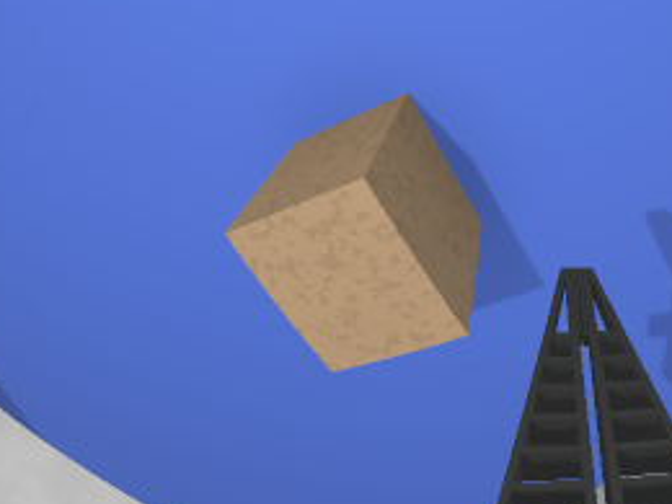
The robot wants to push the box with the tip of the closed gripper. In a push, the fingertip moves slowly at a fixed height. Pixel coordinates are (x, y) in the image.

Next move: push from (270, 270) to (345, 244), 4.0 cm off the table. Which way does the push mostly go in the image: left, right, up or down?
right

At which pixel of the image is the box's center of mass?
(368, 230)

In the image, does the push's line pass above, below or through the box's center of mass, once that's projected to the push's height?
Through it

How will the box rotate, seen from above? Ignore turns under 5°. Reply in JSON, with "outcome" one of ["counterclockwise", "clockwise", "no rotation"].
{"outcome": "no rotation"}
